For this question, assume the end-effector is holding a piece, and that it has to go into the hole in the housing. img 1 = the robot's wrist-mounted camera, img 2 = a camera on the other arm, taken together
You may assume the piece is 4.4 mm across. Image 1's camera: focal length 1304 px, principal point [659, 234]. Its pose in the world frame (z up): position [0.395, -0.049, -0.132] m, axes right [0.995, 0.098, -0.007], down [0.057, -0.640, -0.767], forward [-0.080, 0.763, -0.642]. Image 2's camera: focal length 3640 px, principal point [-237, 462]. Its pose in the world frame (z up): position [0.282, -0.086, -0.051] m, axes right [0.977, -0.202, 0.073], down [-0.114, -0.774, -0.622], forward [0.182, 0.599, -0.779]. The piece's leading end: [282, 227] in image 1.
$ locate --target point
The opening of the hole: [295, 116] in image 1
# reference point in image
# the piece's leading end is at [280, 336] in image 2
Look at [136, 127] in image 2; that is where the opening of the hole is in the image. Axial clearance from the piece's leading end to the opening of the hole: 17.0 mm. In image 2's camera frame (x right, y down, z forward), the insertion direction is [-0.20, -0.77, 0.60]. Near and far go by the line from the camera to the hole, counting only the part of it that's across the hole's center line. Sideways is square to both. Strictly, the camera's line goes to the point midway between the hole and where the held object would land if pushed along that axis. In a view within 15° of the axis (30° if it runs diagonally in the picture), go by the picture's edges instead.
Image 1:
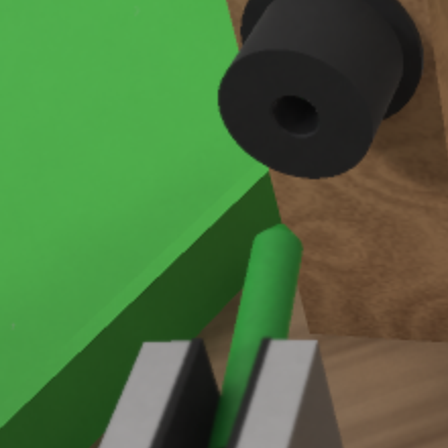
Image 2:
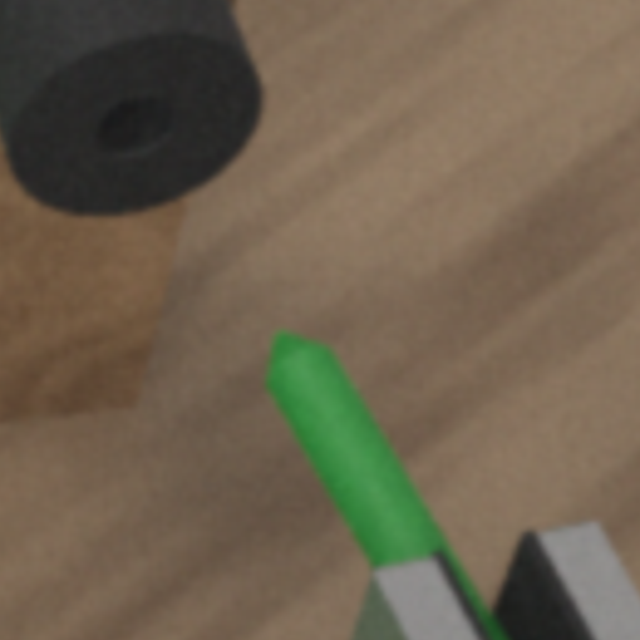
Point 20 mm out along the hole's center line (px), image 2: [228, 379]
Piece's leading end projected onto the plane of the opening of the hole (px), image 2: [199, 125]
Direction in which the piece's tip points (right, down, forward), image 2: [-0.37, -0.77, 0.52]
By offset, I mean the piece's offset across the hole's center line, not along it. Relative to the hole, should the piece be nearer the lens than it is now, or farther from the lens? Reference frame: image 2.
Nearer
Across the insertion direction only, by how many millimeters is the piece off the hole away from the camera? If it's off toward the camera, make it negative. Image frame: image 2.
+1.9 mm
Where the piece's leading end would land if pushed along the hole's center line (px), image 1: [335, 121]
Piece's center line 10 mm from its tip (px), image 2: [358, 468]
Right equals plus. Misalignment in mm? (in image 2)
3.6 mm
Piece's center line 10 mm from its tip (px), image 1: [266, 304]
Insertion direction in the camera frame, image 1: [0.10, -0.64, 0.76]
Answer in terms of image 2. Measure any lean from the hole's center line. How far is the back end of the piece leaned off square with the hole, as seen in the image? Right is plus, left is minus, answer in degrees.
9°
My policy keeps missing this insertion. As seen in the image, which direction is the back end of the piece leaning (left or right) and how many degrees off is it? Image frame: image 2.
Right, 9 degrees
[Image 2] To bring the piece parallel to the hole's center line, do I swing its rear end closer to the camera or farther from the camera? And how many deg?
6° closer
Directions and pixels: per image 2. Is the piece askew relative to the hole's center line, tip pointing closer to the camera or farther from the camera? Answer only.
Closer
